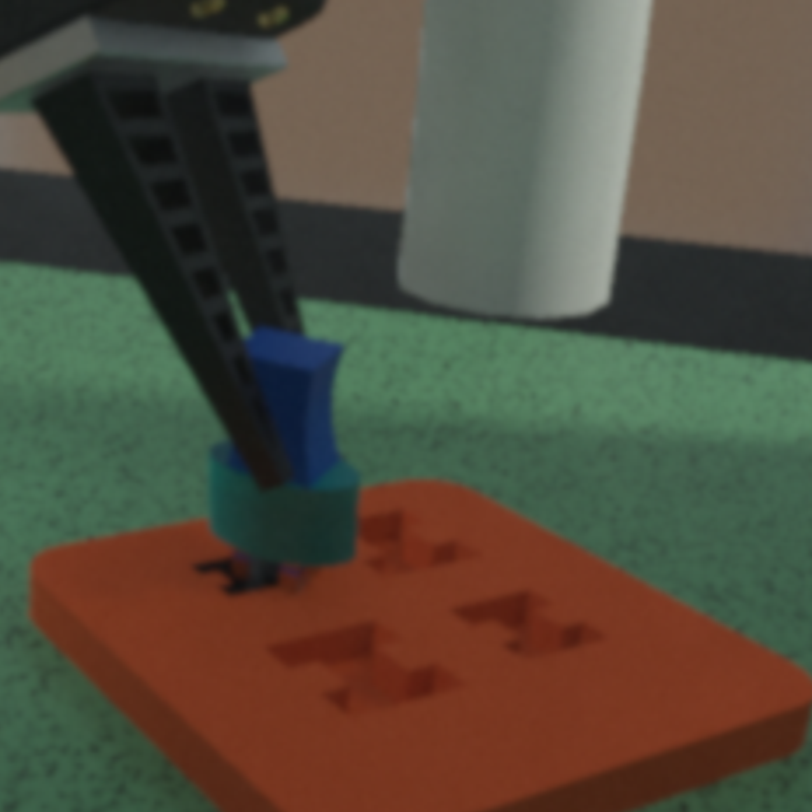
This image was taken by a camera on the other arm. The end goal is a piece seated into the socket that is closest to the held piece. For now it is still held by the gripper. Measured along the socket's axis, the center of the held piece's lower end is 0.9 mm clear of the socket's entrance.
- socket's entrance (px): (240, 573)
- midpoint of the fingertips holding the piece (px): (298, 469)
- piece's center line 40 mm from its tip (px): (285, 369)
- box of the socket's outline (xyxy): [192, 553, 290, 595]
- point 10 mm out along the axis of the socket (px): (245, 523)
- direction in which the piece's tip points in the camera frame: [0.02, 0.92, 0.40]
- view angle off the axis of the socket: 64.0°
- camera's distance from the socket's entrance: 27.5 cm
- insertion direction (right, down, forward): [-0.05, 0.95, 0.32]
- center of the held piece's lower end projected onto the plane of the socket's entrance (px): (279, 575)
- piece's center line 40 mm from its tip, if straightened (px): (300, 362)
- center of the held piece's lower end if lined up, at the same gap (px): (241, 569)
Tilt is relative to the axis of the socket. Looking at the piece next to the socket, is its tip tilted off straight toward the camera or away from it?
Its tip is tilted off away from the camera.
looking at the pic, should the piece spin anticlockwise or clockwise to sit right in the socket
clockwise
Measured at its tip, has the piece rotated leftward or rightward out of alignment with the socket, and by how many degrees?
Rightward, 3.4°
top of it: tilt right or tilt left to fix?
right
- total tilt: 6.5°
